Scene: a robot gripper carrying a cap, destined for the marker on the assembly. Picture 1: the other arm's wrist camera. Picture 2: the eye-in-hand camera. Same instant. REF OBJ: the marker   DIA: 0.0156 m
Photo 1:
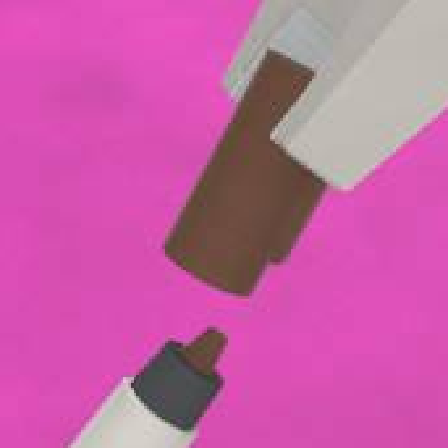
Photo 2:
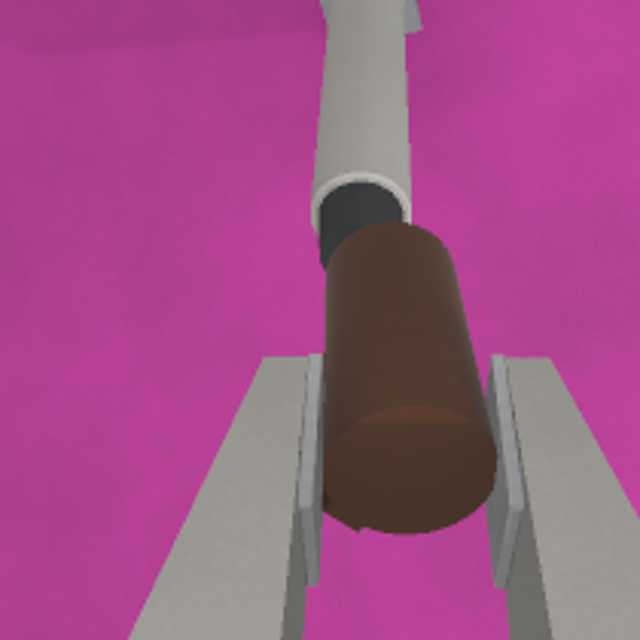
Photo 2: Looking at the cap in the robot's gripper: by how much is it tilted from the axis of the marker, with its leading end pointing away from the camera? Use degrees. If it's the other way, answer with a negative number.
9.5
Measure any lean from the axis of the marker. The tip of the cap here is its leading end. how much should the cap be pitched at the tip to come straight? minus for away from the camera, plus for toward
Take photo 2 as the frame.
+9.5°
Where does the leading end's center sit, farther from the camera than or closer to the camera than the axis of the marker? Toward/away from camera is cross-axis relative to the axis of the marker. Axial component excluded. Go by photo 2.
Closer
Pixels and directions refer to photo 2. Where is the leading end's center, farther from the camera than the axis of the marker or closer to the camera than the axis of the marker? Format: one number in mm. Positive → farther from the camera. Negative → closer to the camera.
-8
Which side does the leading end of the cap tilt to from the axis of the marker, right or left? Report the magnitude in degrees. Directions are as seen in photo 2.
Left, 2.5 deg
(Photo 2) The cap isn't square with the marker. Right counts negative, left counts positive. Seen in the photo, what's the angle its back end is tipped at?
-2.5°
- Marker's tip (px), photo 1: (219, 334)
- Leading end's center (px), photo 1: (207, 270)
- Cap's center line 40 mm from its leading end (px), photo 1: (306, 89)
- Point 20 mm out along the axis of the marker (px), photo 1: (281, 255)
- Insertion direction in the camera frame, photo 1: [-0.62, 0.76, 0.17]
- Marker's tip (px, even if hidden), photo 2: (359, 283)
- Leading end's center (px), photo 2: (390, 279)
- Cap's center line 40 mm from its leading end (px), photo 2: (408, 455)
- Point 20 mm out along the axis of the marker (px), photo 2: (356, 370)
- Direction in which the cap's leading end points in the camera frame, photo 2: [-0.02, -0.59, 0.81]
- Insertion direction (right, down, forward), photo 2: [0.02, -0.72, 0.70]
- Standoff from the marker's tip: 9 mm
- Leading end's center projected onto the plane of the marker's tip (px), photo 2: (389, 245)
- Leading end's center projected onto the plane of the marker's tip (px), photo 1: (180, 304)
